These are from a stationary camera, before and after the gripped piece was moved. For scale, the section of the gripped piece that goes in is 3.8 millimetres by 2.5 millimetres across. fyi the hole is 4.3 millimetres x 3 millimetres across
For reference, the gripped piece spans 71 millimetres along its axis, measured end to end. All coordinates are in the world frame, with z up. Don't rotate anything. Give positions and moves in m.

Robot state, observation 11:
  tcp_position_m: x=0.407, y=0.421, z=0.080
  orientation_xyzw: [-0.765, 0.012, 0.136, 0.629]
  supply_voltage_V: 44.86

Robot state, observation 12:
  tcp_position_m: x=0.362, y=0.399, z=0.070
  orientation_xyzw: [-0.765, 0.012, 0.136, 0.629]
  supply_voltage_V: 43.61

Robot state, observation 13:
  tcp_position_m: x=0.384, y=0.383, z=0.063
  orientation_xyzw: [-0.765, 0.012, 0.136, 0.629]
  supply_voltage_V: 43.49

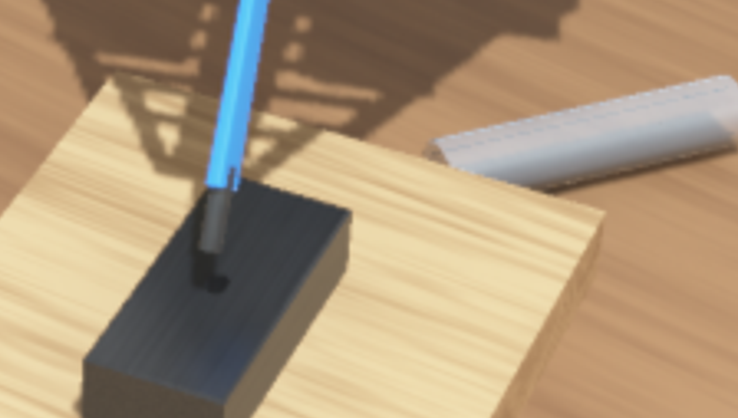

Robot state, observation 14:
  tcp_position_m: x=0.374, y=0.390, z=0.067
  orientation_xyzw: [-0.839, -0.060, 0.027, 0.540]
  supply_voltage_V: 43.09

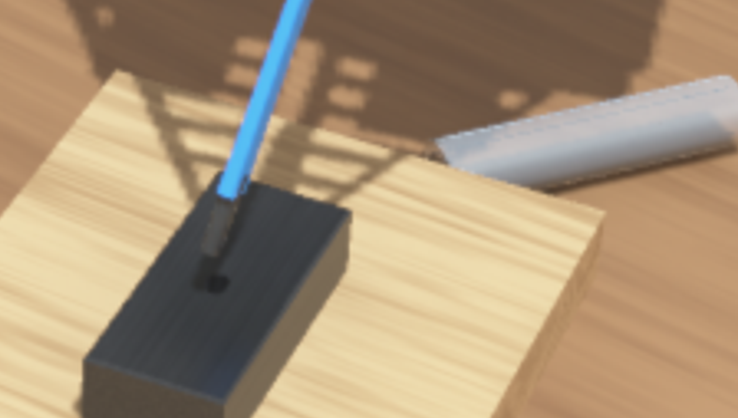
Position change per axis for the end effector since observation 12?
x=0.012, y=-0.009, z=-0.003
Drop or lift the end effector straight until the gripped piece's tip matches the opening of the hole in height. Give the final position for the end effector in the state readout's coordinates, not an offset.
x=0.374, y=0.390, z=0.060
